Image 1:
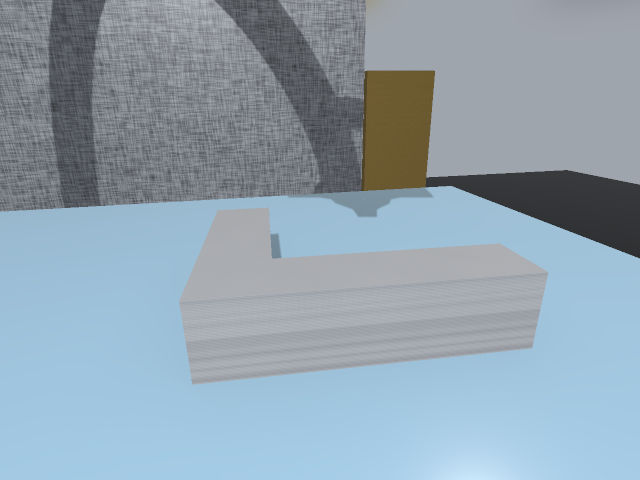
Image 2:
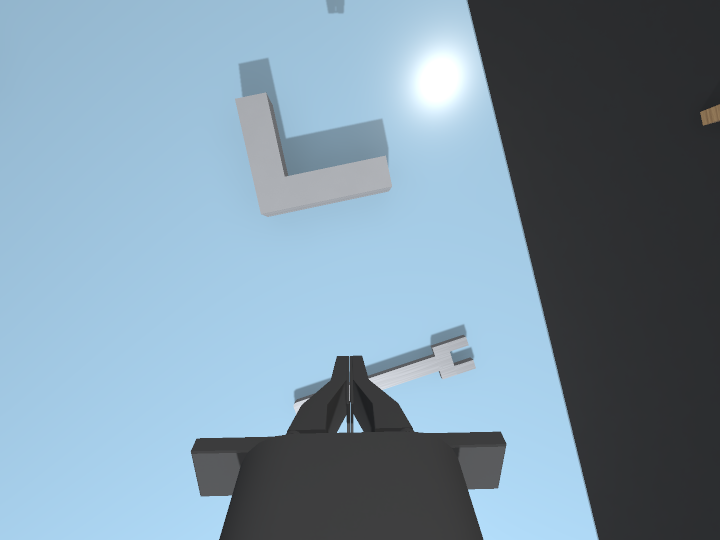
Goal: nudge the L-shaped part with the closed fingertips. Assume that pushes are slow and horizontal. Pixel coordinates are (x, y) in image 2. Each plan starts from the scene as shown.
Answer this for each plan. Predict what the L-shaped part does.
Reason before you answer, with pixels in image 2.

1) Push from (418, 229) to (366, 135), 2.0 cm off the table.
Center of mass: (301, 170)
Looking along the push, its line passes 6.0 cm right of the center of mass.
Pushing on the right turns it counterclockwise.
Answer: It slides, and turns counterclockwise by about 30° (seen from above).

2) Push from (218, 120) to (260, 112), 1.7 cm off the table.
Center of mass: (301, 170)
Looking along the push, its line passes 5.1 cm left of the center of mass.
Pushing on the left turns it clockwise.
Answer: It slides, and turns clockwise by about 15° (seen from above).

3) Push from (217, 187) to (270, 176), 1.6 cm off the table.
Center of mass: (301, 170)
The line of the push goes through the center of mass.
That leaves almost no lever to turn it.
Answer: It slides along with almost no turn.
